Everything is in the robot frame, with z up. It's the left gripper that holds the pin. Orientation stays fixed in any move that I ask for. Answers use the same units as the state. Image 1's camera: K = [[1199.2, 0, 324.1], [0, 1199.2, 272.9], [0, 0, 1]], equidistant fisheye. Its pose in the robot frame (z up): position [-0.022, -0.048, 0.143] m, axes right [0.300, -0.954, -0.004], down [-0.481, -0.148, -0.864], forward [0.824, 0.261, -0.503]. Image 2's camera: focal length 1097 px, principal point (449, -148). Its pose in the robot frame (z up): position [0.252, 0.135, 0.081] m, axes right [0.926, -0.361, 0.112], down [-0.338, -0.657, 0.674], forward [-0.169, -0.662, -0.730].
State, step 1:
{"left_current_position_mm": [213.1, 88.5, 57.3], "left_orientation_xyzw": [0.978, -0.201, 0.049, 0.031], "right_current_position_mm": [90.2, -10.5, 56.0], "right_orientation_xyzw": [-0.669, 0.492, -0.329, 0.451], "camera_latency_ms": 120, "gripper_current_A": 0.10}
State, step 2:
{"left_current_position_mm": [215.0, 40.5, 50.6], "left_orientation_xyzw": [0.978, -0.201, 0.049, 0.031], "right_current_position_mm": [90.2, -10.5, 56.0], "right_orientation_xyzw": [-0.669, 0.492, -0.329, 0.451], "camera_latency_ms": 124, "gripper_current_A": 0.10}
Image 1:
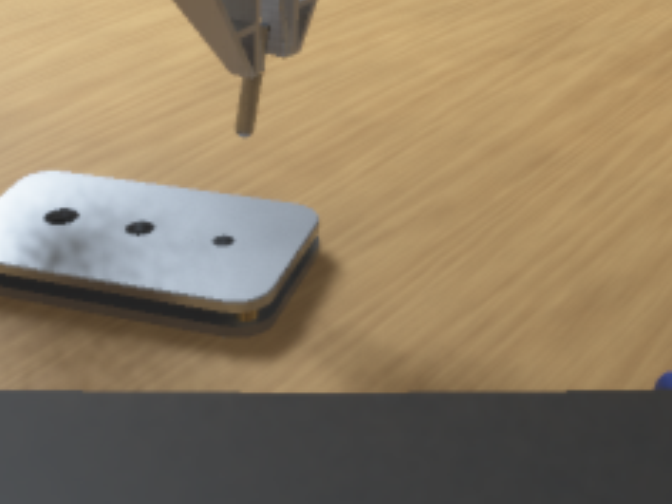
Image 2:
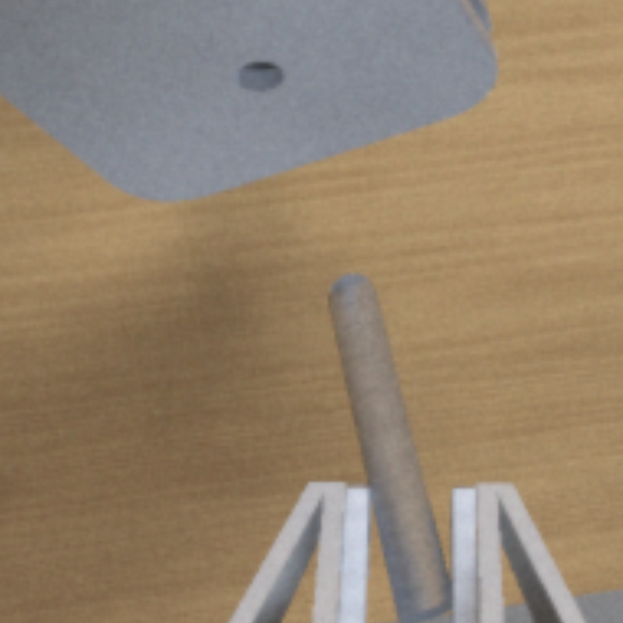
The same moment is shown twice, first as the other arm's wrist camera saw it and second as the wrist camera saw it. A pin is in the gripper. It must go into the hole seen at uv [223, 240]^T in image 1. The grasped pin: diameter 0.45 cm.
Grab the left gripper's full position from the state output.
[215.0, 40.5, 50.6]

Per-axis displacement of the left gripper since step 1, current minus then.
[1.9, -48.0, -6.7]

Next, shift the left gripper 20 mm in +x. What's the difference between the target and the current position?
[20.0, 0.0, 0.0]
